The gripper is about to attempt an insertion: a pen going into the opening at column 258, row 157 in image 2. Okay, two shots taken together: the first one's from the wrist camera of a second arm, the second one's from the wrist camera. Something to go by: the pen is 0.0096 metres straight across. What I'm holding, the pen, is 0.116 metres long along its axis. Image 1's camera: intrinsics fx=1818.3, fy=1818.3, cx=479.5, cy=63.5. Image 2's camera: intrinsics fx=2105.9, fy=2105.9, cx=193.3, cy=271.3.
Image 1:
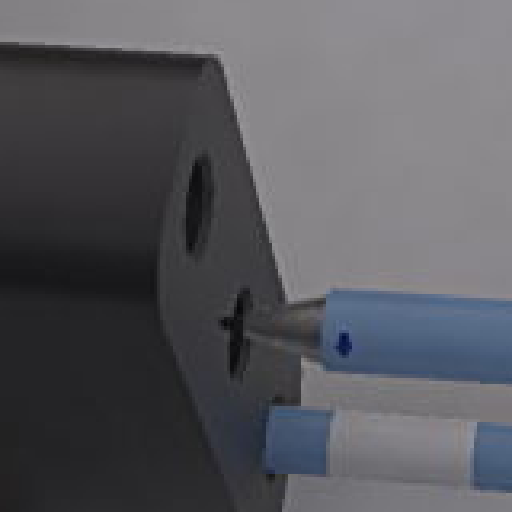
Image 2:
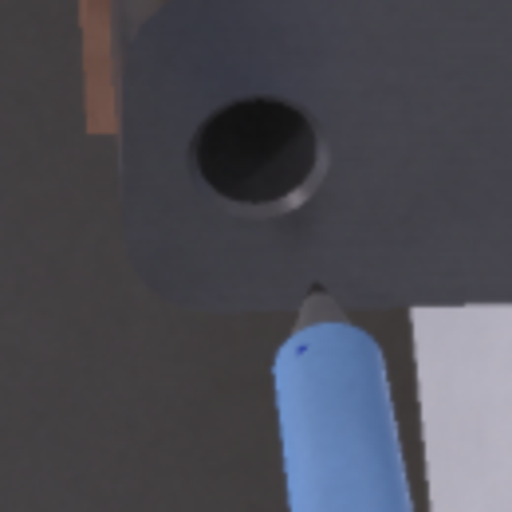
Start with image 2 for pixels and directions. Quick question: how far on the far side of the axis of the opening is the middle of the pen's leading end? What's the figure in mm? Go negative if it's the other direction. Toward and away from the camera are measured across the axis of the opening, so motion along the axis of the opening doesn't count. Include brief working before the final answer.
Image 2: leading end at (315, 285), opening at (258, 157)
Image 1: leading end at (219, 322), opening at (199, 208)
Let g be the gap along the axis, d the offset away from image 2's camera, and s the offset to the right in image 2
s ≈ 3.0 mm
In image 2 it looks 12.7 mm out along the axis: 0.51 g + 0.86 d - 0.01 s = 12.7
In image 1 it looks 3.4 mm out along the axis: 0.97 g - 0.08 d + 0.23 s = 3.4
Solving: g = 3.8 mm, d = 12.5 mm
Final answer: 12.5
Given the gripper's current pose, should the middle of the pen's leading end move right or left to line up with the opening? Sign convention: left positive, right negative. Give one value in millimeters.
3.0
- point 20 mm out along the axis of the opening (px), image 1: (368, 220)
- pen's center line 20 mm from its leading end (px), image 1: (390, 334)
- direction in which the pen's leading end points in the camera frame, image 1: [-0.99, -0.05, 0.12]
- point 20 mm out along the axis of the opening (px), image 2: (280, 278)
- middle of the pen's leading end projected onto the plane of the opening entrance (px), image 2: (311, 263)
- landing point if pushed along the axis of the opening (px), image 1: (187, 320)
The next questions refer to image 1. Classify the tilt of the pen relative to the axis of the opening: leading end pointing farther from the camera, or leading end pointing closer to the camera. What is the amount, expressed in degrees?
1° farther
